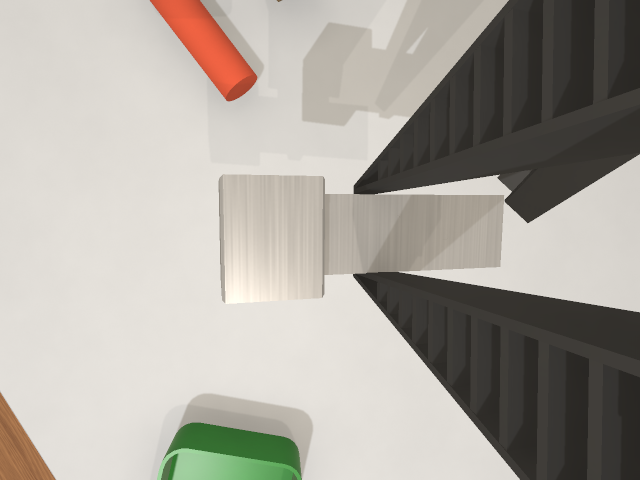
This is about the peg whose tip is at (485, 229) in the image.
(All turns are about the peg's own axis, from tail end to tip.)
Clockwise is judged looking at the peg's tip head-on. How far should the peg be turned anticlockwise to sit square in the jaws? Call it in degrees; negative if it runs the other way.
-5
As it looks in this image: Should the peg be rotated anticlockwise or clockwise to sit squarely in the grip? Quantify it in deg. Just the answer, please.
Anticlockwise, 5 degrees
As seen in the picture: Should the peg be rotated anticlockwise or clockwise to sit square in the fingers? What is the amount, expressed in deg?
Anticlockwise, 5 degrees
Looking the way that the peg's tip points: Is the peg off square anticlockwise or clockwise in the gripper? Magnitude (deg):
Clockwise, 5 degrees
